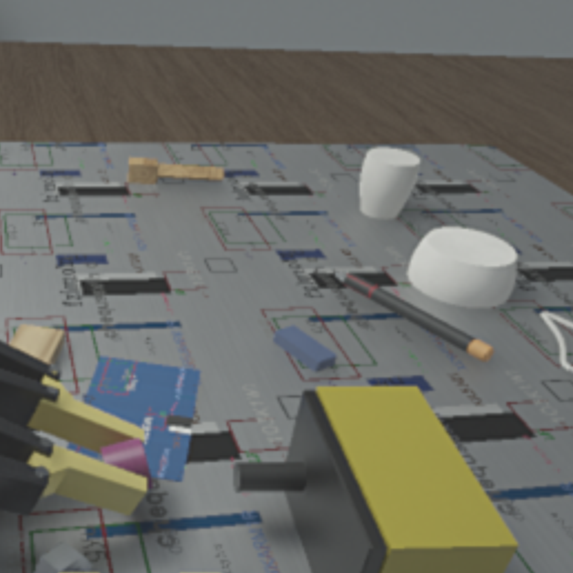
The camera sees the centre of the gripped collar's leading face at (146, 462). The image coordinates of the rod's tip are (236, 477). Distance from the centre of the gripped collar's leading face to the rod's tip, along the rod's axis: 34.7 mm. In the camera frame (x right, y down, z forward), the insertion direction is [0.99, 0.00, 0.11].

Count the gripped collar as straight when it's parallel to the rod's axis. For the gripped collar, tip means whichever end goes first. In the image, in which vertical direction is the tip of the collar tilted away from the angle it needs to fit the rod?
Up
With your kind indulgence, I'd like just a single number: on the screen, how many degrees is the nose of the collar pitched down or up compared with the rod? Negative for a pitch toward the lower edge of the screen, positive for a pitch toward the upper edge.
+15°
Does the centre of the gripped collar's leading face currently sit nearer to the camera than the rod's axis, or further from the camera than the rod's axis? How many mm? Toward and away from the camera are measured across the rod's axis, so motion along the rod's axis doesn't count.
Can't tell exactly from this view: somewhere between 4.0 mm further and 20.0 mm further. I'd look again from closer, or from another side.
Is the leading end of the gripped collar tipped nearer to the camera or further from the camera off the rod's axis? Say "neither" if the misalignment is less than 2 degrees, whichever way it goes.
Nearer
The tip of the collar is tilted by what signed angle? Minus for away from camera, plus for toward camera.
+6°
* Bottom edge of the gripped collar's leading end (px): (153, 487)
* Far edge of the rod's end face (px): (232, 477)
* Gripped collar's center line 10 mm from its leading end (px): (122, 468)
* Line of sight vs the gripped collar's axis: 89 degrees
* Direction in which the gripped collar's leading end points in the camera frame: [0.96, -0.26, 0.04]
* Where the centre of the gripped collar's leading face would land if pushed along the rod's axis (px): (231, 461)
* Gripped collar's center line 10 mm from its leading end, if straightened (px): (122, 462)
